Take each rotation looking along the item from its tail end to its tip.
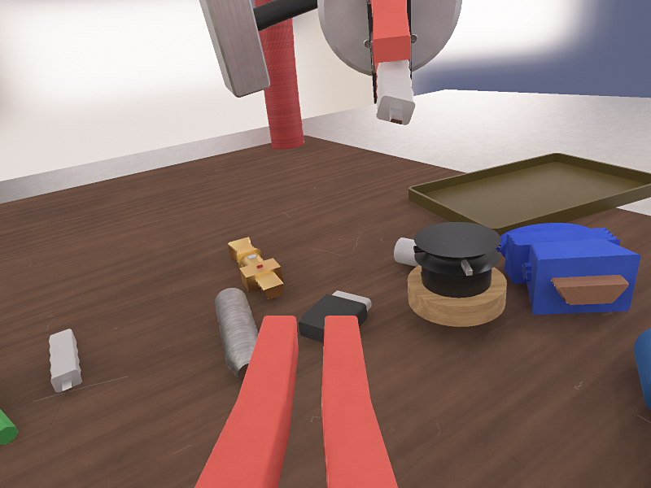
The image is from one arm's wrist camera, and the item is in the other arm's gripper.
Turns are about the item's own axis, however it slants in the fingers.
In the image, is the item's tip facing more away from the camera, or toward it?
Toward
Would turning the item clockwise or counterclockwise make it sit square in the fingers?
Clockwise
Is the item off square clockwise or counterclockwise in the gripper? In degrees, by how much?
Counterclockwise, 19 deg
